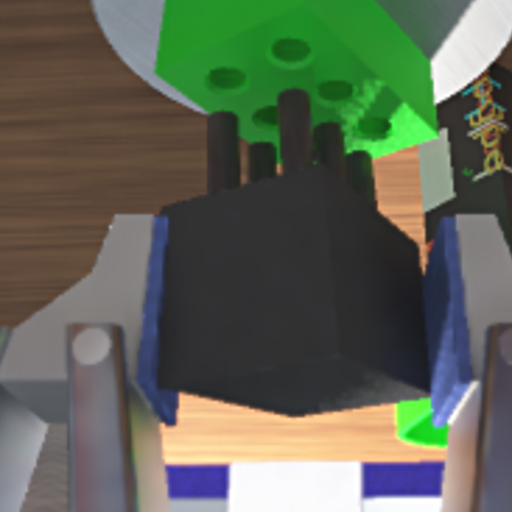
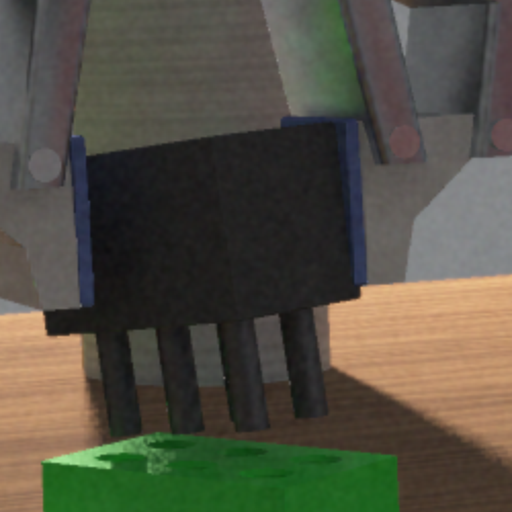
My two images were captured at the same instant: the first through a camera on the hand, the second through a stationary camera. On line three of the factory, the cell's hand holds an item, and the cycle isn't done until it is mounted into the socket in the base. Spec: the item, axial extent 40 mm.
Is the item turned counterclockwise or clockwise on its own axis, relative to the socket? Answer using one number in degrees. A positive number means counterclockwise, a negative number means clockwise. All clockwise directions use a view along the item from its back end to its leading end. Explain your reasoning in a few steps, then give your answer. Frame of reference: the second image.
Across its leading end, its midline runs from [148, 428] to [291, 422]
Matched to the socket, that would run from [139, 430] to [300, 420]
So it's rolled about 8° clockwise
Answer: -8
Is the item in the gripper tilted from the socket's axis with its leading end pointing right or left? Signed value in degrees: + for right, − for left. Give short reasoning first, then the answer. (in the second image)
Leading end at [217, 425]
30 mm back along its center line: [185, 212]
If it were straight, that would be at [208, 210]
The difference has a component of 23.2 px left
At about 7.23 px/mm, that's 23.2 / 7.23 = 3.2 mm
Its back end leans asin(3.2 / 30) = 6° that way, so its leading end points right
Answer: 6
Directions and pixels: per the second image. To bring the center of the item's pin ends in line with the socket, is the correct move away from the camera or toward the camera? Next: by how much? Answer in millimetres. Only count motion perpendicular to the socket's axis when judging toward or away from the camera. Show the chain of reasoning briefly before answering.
The second image: leading end at [217, 425], socket at [217, 458]
The first image: leading end at [294, 138], socket at [303, 106]
Let g be the gap along the axis, d the offset away from the second image's camera, and s the offset to the right in the second image
s ≈ 0.3 mm
In the second image it looks 4.5 mm out along the axis: 0.98 g + 0.17 d = 4.5
In the first image it looks 5.1 mm out along the axis: 0.81 g + 0.55 d - 0.2 s = 5.1
Solving: g = 4.0 mm, d = 3.5 mm
Answer: Toward, 3.5 mm
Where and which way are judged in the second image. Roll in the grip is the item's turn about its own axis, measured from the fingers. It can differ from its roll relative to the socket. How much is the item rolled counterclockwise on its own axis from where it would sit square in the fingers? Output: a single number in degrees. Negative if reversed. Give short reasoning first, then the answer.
Across its leading end, its midline runs from [148, 428] to [291, 422]
Square in the fingers, that would run from [184, 421] to [253, 430]
So it's rolled about 26° counterclockwise
Answer: 26
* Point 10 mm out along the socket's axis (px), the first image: [303, 159]
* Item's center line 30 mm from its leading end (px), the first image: [306, 323]
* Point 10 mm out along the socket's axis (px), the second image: [214, 386]
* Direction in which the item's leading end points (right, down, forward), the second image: [0.14, 0.99, -0.08]
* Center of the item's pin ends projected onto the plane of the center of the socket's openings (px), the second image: [219, 453]
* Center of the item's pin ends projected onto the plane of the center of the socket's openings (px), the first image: [294, 118]
